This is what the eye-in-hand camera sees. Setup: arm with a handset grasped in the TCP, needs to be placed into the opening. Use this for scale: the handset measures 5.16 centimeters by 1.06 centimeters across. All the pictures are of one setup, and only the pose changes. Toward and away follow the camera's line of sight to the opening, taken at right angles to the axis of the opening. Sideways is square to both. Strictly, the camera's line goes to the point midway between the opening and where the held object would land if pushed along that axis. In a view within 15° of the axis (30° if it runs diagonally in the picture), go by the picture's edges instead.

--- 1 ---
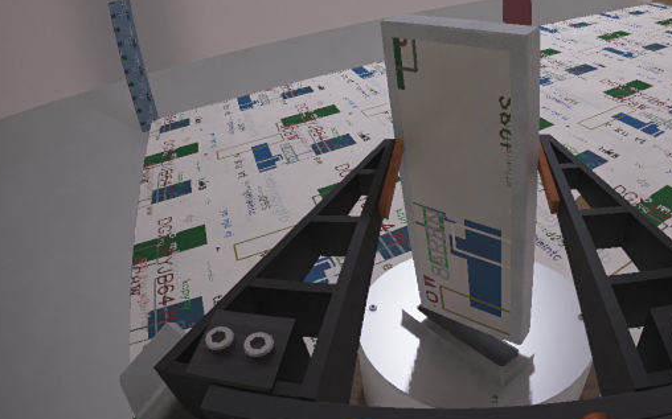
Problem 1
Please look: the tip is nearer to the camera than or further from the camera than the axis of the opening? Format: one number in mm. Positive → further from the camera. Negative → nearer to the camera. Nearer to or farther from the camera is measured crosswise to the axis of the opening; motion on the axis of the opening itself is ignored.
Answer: 0

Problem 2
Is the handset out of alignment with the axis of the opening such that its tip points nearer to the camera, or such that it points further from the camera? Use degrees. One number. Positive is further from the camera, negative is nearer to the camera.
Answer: 8
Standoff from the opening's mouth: 7 mm

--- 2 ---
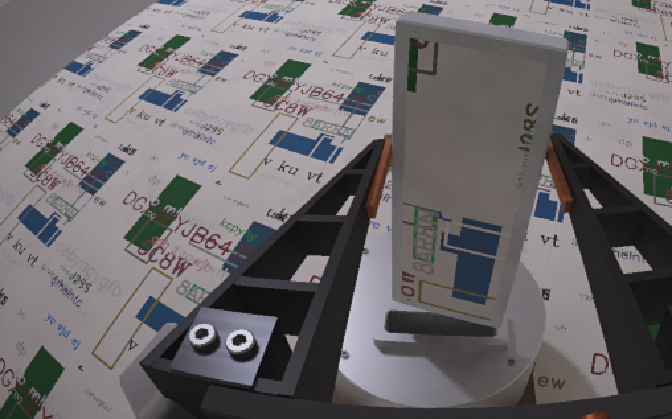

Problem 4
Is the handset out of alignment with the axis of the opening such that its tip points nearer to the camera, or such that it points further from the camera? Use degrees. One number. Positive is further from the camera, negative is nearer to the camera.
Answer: 0
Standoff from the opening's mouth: 15 mm

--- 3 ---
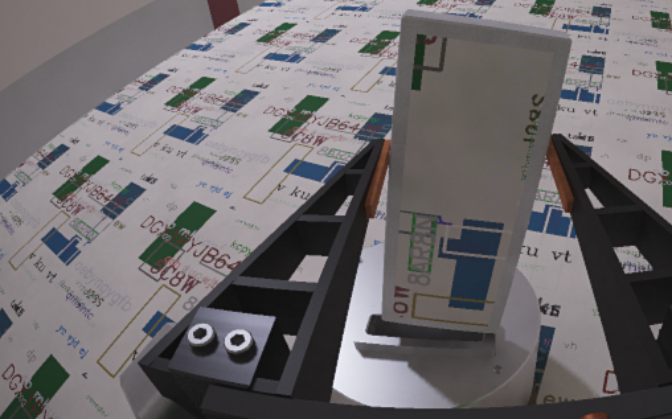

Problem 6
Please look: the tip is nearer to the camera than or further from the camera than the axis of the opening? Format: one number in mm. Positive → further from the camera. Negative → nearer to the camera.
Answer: -2

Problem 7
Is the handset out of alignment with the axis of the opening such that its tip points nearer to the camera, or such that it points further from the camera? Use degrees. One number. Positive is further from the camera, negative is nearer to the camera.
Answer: 2
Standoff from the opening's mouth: 7 mm

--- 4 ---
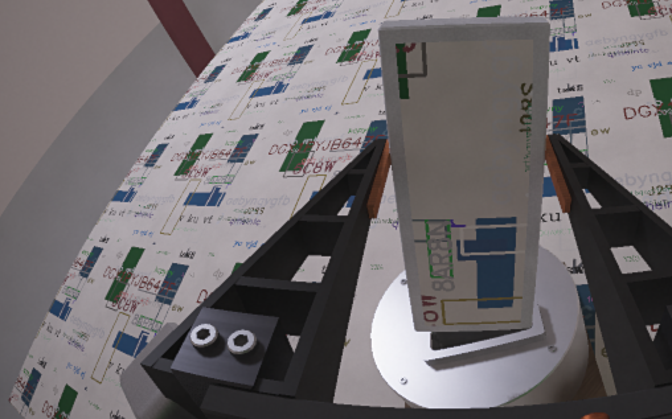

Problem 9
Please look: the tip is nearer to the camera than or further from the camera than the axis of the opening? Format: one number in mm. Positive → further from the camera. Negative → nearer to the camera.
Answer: -16

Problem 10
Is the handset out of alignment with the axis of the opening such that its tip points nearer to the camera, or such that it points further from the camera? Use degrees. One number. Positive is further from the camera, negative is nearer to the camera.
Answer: -2
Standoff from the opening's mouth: 31 mm

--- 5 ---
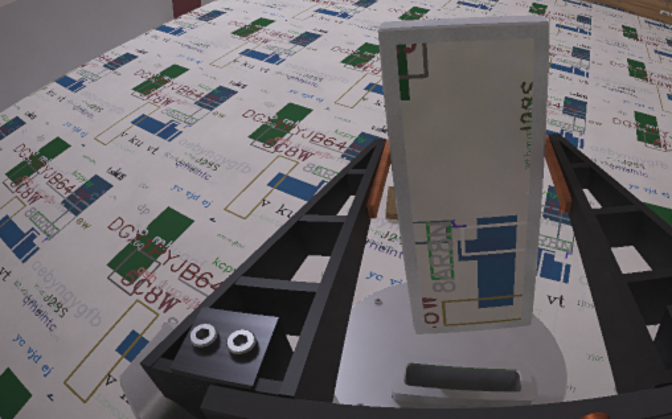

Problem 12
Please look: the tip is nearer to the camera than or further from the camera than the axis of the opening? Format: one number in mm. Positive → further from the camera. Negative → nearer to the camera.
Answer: 13

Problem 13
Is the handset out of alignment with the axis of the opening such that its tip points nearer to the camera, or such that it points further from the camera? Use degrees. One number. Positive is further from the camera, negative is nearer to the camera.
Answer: 4
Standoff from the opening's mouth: 26 mm

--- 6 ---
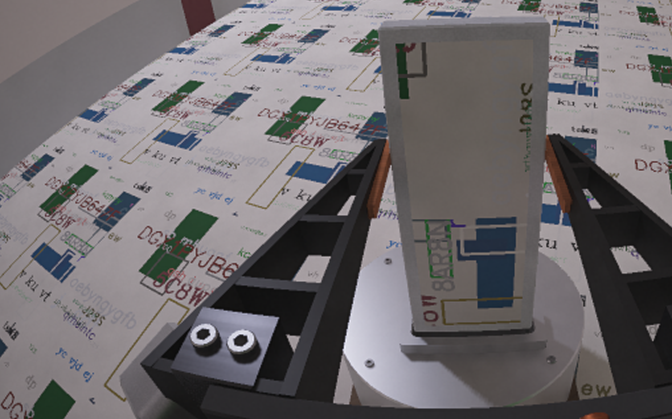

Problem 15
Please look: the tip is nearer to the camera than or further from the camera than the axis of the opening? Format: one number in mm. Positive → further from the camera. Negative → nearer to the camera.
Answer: 0

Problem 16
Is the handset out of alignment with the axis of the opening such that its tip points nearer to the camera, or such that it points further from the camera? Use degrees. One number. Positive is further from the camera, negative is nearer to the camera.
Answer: 0
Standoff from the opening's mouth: 1 mm

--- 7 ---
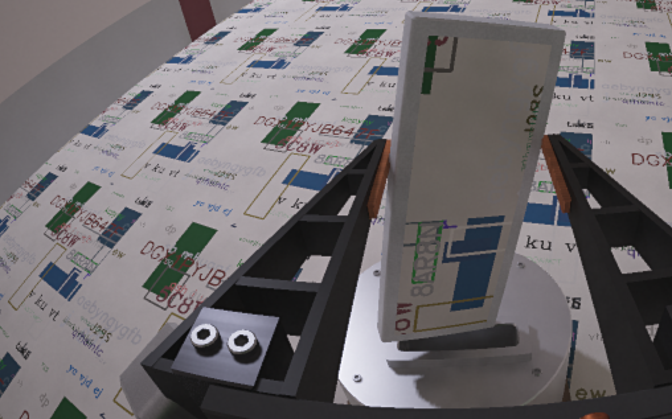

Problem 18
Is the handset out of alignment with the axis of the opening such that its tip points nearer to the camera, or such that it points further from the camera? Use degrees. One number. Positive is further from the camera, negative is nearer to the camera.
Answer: -2
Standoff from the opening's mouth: 9 mm
